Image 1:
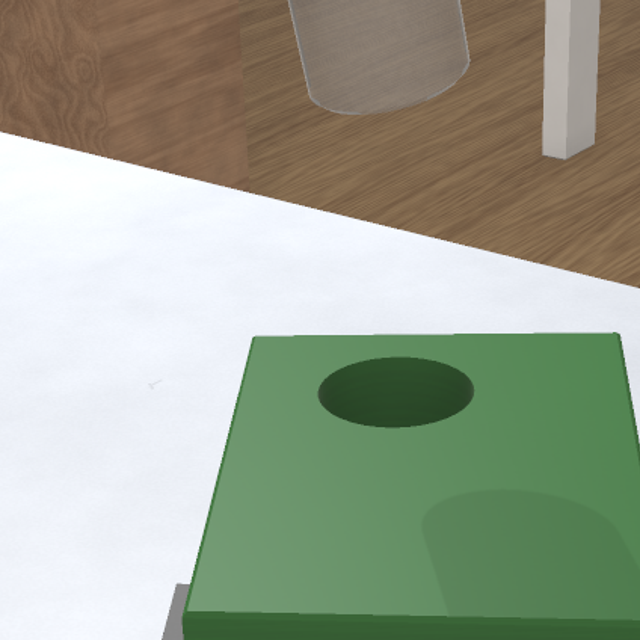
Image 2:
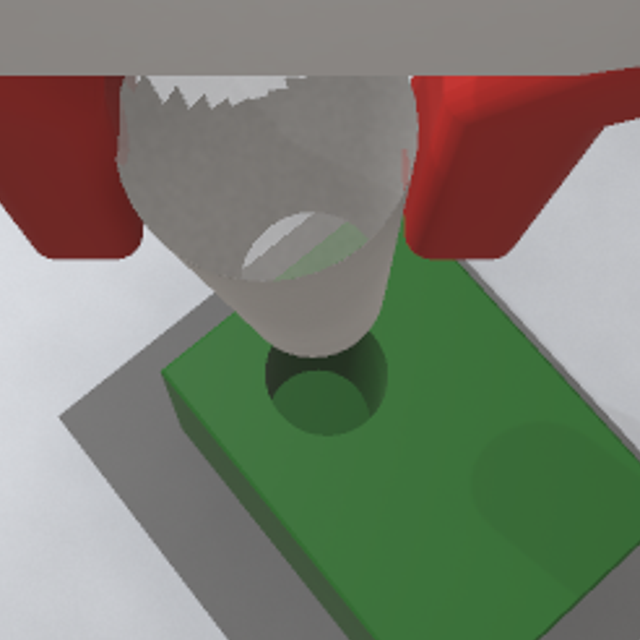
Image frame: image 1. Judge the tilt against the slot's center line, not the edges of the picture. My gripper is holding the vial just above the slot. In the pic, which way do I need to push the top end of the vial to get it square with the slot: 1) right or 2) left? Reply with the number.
1
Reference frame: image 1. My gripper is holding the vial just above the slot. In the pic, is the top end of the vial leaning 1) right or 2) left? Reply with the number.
2
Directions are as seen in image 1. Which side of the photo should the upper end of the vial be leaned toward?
The right.
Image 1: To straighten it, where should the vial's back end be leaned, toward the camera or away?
It should be leaned away from the camera.
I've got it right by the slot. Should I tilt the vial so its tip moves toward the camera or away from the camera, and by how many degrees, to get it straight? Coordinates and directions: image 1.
Tip toward the camera, 5°
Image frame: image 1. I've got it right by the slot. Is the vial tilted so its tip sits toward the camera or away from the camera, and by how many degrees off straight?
Tip away from the camera, 5°
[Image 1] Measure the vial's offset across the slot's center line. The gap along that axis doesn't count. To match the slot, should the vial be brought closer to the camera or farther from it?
Closer
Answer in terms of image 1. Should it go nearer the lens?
Yes
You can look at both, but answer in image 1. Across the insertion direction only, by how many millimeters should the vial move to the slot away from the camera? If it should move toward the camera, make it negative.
-5.7 mm
